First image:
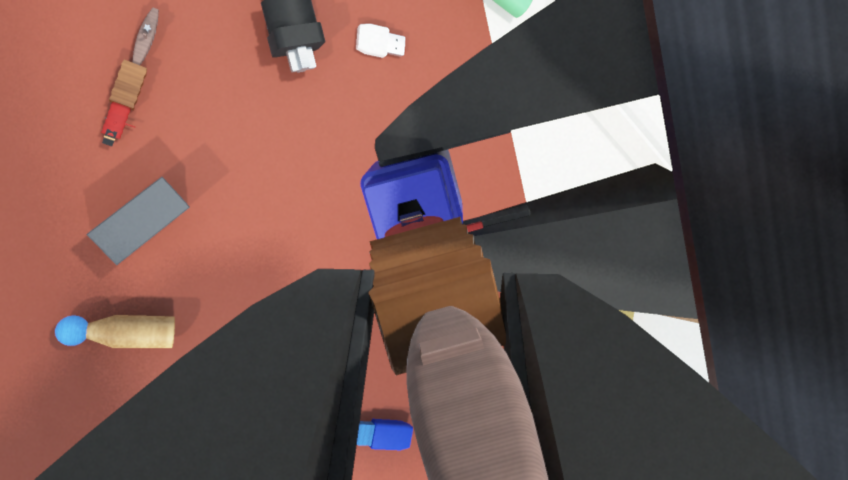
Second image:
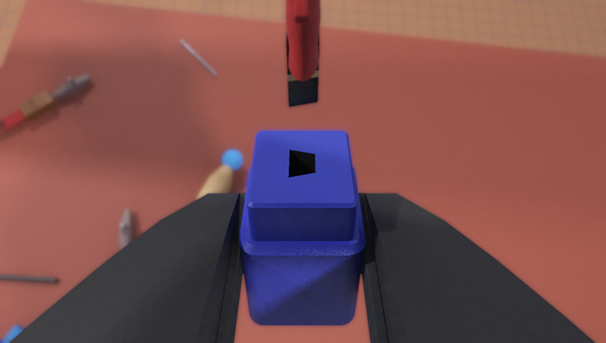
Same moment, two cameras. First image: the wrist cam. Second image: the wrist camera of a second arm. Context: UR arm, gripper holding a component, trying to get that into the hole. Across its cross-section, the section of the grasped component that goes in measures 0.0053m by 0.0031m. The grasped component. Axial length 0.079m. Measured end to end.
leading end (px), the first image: x=411, y=221
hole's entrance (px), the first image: x=409, y=209
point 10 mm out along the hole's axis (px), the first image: x=405, y=222
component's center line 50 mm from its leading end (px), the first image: x=447, y=341
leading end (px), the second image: x=303, y=92
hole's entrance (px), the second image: x=302, y=163
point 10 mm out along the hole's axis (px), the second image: x=302, y=94
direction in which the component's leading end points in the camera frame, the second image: [0.01, 0.67, 0.74]
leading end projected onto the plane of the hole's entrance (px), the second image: x=303, y=169
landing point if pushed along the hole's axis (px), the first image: x=415, y=207

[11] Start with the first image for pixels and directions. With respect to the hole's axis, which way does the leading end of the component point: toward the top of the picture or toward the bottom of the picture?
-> down

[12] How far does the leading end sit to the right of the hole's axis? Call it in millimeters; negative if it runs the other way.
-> 1

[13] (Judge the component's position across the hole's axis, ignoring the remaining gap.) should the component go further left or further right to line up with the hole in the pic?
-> further left

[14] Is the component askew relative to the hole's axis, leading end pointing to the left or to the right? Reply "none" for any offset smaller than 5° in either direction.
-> left

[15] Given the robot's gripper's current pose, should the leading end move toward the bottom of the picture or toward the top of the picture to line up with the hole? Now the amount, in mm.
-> 0 mm
